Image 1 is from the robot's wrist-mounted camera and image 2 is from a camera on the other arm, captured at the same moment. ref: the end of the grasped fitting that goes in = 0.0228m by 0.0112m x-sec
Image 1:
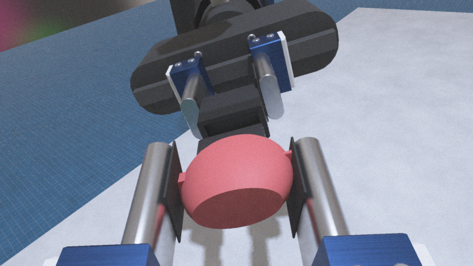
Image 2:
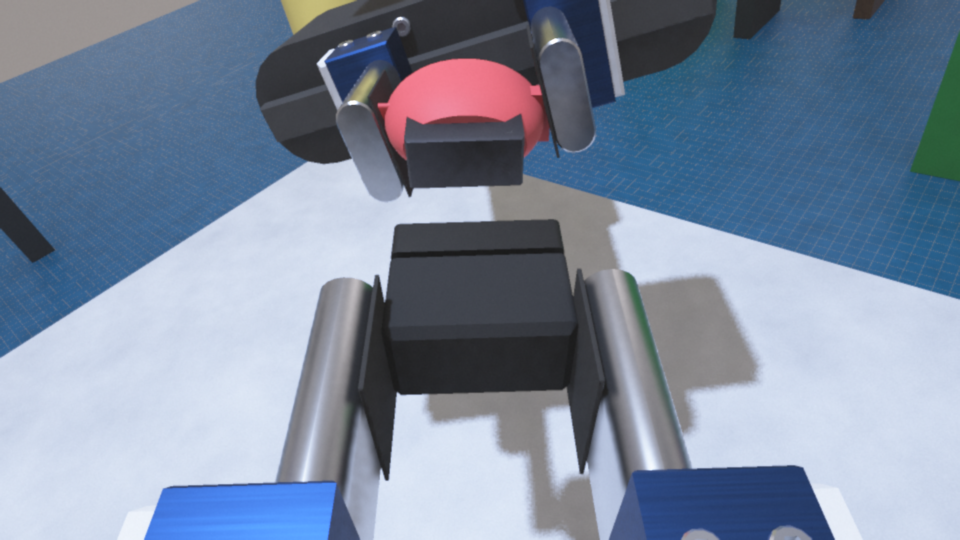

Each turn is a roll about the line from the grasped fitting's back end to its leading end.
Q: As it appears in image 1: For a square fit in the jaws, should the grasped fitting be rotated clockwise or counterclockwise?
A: clockwise
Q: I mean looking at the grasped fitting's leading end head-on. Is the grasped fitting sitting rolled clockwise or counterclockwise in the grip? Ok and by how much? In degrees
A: clockwise, 15.8 degrees
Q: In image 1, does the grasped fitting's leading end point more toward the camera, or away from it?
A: away
